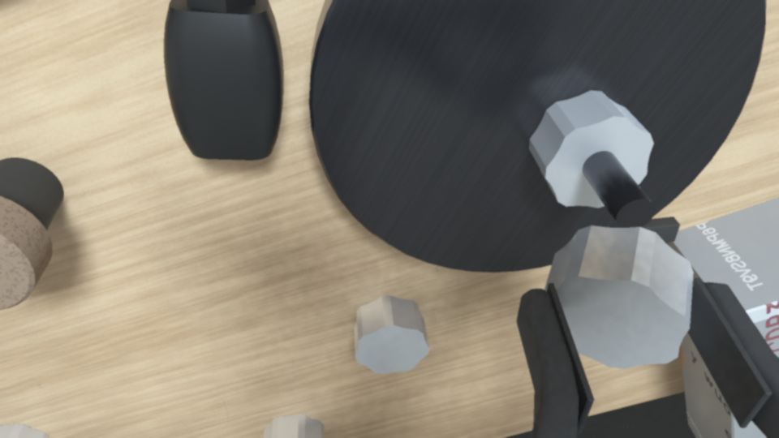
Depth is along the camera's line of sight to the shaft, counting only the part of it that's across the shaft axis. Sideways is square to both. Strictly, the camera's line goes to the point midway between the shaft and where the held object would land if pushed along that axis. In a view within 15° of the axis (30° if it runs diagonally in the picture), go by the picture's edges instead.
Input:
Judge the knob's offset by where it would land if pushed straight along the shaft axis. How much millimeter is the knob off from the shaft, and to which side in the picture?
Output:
9.2 mm to the left
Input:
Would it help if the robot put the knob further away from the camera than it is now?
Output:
No
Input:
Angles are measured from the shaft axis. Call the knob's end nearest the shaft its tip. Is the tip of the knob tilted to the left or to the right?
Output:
The tip is tilted to the right.
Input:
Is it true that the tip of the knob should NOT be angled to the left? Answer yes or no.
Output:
no
